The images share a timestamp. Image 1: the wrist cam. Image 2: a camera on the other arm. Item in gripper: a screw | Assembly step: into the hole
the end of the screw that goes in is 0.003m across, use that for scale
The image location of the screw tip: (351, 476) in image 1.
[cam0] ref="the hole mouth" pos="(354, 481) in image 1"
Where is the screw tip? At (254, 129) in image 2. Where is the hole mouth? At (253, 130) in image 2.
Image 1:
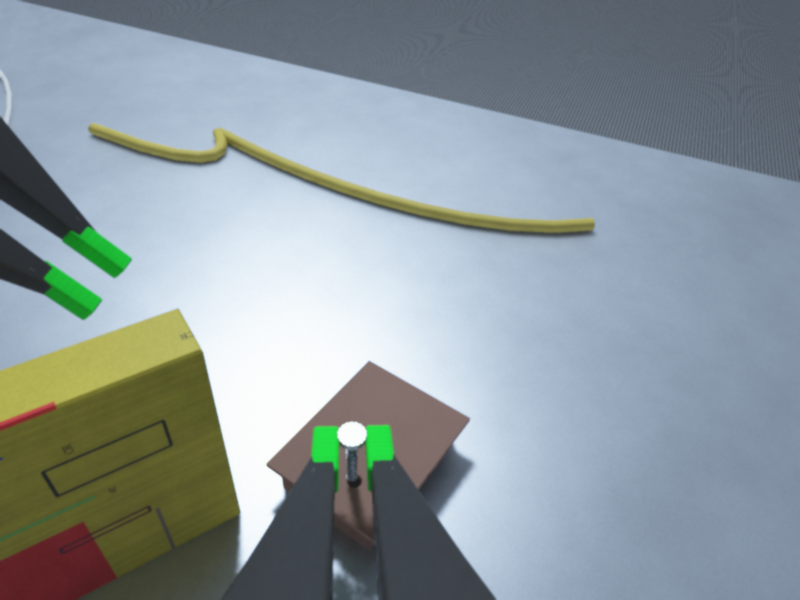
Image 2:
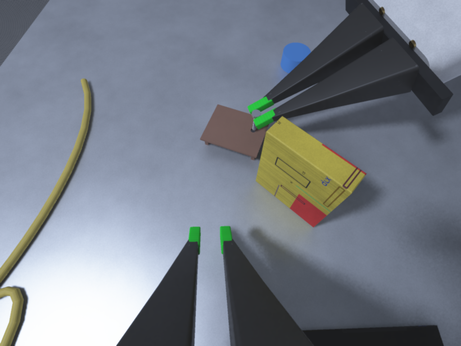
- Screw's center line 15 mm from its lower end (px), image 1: (352, 445)
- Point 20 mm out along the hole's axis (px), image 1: (355, 440)
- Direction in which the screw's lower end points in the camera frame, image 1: [-0.06, 0.73, 0.68]
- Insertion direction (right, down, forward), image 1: [-0.06, 0.73, 0.68]
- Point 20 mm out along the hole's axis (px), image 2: (255, 115)
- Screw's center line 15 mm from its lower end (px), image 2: (255, 117)
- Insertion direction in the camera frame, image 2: [0.00, 0.44, 0.90]
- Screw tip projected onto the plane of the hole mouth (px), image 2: (253, 130)
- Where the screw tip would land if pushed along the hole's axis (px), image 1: (351, 481)
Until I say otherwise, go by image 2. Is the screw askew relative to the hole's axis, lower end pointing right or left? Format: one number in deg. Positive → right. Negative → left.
0
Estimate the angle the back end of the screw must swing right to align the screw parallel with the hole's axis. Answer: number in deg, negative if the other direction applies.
0
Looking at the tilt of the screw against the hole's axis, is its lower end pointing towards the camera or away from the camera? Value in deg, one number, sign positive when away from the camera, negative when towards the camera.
0
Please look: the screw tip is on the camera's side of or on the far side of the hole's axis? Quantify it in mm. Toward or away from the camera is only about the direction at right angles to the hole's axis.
0.6 mm to the camera's side
